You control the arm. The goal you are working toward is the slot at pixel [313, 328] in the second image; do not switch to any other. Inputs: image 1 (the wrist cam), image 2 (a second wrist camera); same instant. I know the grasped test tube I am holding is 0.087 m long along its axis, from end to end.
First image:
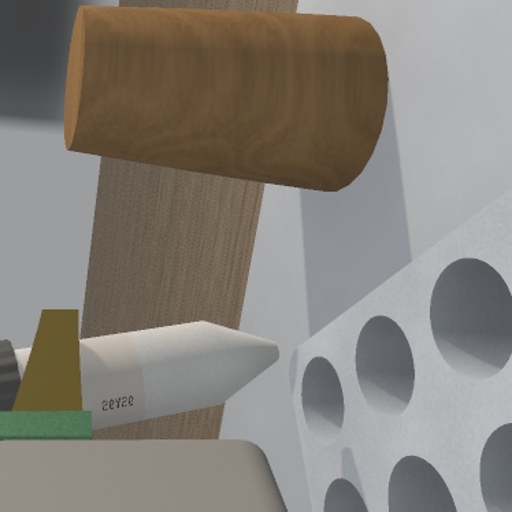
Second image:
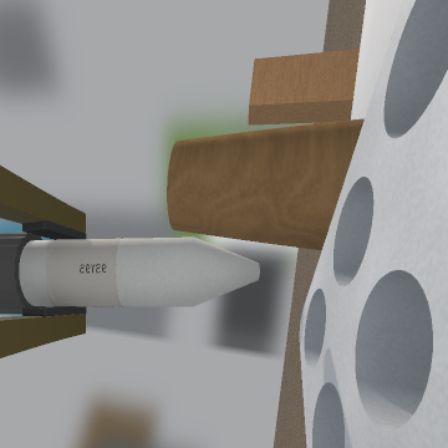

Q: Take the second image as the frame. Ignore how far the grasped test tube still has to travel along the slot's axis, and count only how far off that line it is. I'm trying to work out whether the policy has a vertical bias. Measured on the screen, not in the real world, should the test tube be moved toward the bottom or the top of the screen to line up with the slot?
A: Bottom

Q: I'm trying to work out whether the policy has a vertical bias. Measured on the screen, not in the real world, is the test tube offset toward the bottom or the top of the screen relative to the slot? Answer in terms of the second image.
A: Top

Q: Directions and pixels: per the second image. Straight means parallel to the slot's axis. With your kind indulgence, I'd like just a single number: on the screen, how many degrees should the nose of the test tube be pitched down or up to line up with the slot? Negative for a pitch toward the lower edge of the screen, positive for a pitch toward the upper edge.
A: -6°

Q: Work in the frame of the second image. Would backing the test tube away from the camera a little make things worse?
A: No

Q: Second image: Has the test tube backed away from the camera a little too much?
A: No

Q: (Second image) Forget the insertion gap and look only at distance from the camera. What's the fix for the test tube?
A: Move it away from the camera.

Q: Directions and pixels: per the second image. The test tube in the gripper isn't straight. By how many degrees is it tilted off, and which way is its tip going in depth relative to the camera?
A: 10°, tip away from the camera

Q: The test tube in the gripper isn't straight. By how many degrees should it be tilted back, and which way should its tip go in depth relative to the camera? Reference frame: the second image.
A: 10°, tip toward the camera
